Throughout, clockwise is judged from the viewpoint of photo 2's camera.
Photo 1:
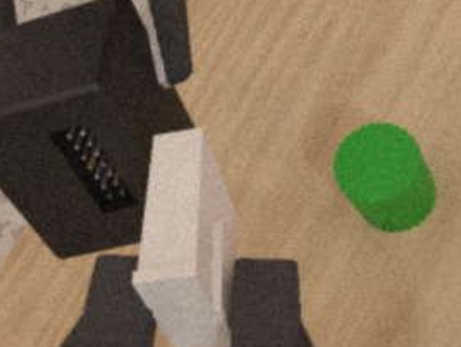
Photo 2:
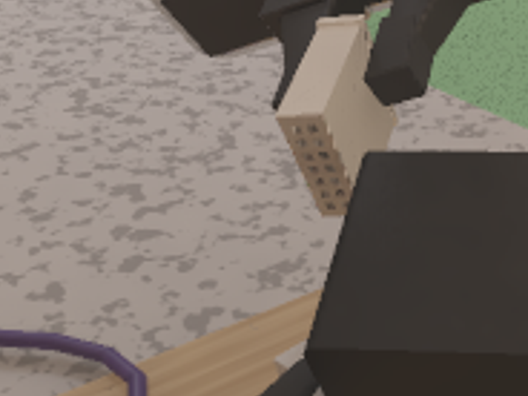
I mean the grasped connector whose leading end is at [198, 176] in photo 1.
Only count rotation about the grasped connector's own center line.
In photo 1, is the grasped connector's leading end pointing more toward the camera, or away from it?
away
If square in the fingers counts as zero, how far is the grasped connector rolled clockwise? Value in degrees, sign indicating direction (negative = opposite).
14
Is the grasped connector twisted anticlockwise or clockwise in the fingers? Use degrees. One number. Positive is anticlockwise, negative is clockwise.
-14
